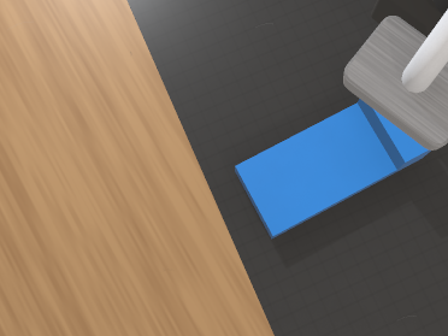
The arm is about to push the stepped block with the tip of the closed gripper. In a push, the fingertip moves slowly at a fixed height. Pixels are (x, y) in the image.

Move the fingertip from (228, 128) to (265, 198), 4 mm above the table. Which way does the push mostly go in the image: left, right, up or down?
down

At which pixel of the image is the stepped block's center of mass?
(344, 153)

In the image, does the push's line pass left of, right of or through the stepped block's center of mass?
Left of it

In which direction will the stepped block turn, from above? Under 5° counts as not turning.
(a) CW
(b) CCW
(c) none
b
